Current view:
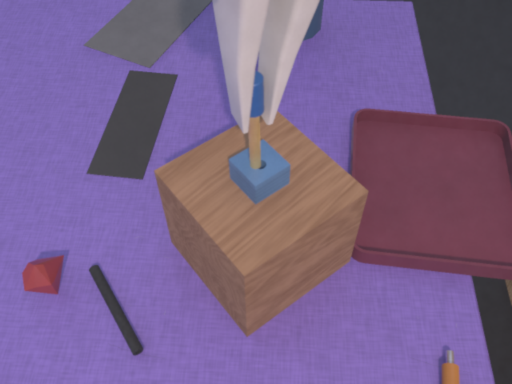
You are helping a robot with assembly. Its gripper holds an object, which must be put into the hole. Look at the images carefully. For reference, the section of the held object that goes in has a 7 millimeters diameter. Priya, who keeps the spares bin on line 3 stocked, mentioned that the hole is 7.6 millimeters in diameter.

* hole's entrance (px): (260, 164)
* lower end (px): (255, 164)
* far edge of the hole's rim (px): (260, 159)
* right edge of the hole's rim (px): (266, 164)
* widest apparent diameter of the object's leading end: 11 px
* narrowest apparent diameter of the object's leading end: 8 px
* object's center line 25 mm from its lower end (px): (254, 137)
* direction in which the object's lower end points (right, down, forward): [0.03, 0.60, 0.80]
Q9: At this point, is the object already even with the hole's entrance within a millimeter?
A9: yes
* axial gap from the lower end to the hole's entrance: 0.2 mm
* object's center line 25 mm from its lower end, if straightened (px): (255, 137)
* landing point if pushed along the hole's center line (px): (255, 165)
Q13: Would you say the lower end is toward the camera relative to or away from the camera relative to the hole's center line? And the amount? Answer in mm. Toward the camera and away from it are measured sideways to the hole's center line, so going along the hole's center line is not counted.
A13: toward, 0.5 mm
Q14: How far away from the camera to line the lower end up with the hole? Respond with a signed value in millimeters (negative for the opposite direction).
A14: 0.5
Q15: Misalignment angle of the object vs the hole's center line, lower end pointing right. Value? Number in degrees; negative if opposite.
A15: 1
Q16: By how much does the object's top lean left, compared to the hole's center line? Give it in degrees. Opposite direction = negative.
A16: 1
